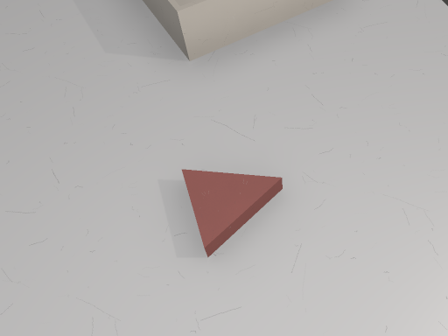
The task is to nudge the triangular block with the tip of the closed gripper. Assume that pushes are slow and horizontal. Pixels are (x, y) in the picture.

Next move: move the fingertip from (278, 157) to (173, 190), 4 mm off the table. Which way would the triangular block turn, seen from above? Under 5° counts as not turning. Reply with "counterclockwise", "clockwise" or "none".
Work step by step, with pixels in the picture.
In the picture, it goes mostly left.
The center of mass is at (224, 201).
The push's line passes above the center of mass.
Pushing left, above the center of mass, turns it counterclockwise.
Answer: counterclockwise
